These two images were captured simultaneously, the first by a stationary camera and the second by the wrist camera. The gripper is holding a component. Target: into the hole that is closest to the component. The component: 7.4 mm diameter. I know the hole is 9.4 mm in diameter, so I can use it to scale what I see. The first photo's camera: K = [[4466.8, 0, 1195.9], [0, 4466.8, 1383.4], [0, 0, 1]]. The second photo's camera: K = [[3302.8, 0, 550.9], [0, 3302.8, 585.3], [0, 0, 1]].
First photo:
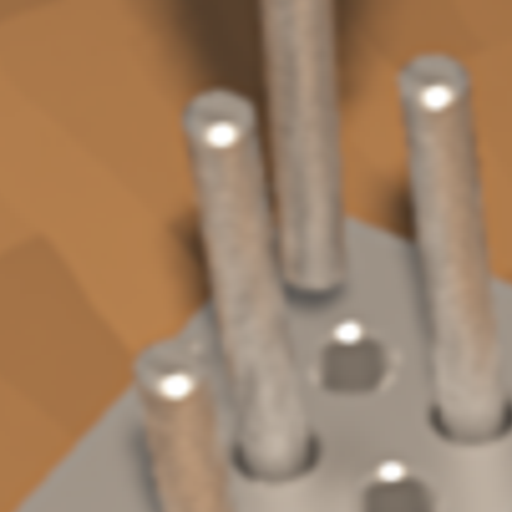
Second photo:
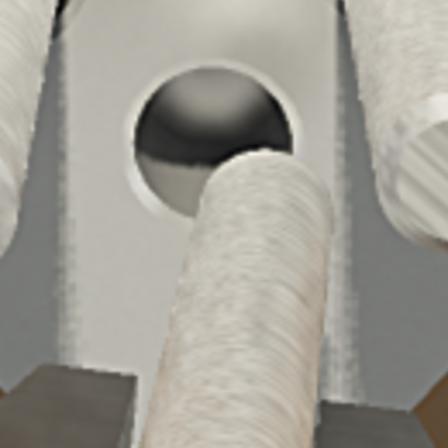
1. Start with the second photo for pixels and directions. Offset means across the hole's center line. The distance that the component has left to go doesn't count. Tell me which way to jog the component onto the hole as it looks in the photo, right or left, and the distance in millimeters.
Left, 2.9 millimeters
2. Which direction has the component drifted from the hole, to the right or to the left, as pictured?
It has drifted to the right.
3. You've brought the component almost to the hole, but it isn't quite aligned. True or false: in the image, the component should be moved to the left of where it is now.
True
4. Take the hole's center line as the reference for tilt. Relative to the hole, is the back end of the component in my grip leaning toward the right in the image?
No
